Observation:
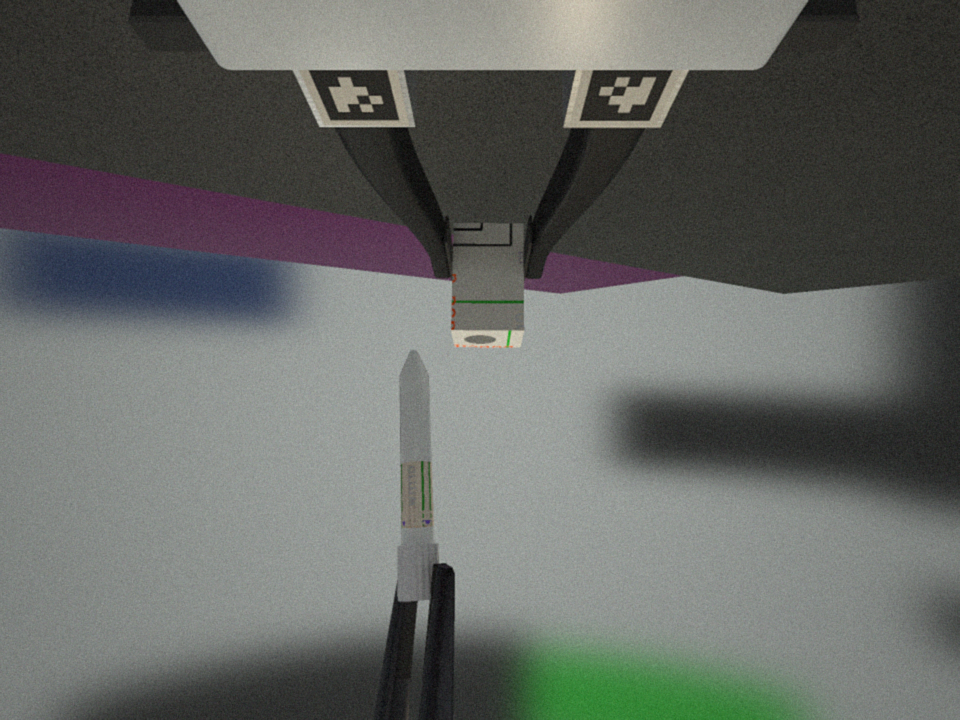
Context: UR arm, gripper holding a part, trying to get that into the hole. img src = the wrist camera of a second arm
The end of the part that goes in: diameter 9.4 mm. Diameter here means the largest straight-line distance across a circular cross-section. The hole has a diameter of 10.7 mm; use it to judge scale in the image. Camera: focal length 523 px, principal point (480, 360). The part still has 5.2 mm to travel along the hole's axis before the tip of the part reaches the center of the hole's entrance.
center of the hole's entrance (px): (480, 339)
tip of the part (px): (413, 351)
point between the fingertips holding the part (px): (427, 557)
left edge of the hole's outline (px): (464, 339)
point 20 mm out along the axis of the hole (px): (479, 399)
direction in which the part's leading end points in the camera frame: [-0.06, -0.94, 0.34]
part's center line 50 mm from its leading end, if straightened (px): (406, 511)
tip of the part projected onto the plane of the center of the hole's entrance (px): (414, 336)
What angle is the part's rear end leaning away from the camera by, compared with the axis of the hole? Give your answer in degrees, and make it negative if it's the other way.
-6
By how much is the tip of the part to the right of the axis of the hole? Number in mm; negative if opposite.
-21.7
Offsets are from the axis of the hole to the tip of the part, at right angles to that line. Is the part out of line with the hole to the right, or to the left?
left
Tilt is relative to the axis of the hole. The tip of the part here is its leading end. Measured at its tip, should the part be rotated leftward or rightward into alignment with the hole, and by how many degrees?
Rightward, 4°
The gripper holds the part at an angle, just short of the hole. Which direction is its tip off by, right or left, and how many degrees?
Left, 4 degrees
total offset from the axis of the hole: 21.8 mm
